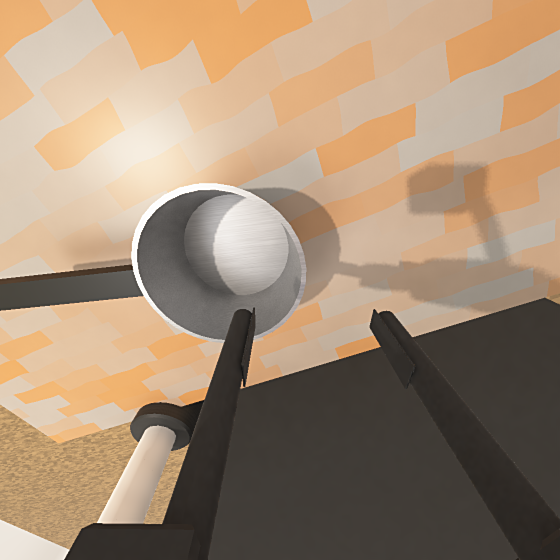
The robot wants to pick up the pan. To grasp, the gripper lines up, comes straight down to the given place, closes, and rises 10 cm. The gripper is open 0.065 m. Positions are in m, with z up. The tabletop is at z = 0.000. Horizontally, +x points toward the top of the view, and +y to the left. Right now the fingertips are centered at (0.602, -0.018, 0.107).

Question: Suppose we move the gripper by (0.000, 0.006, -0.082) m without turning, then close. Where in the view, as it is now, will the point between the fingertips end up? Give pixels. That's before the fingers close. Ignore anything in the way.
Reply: (294, 263)

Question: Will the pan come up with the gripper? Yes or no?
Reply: Yes
